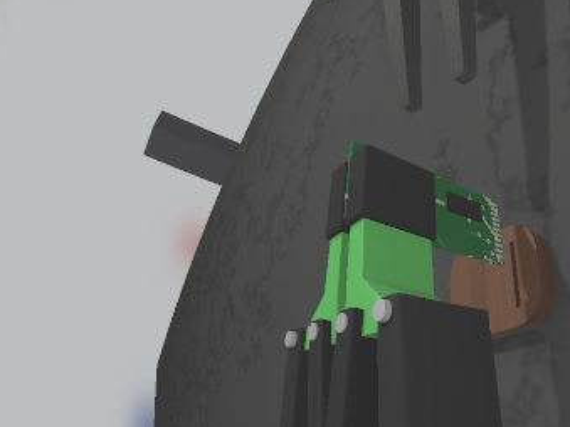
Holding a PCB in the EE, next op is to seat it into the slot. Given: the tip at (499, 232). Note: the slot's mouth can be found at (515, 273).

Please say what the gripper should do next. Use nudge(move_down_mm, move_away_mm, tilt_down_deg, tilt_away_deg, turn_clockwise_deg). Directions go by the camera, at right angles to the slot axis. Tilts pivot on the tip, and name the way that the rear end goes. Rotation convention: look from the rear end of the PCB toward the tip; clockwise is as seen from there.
nudge(12.0, -6.5, -1, 0, 0)
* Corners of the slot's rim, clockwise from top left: (509, 242), (513, 240), (520, 306), (516, 308)
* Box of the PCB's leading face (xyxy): [494, 201, 504, 265]
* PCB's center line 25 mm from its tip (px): (445, 214)
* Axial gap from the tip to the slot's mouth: 7.6 mm
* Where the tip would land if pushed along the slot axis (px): (513, 237)
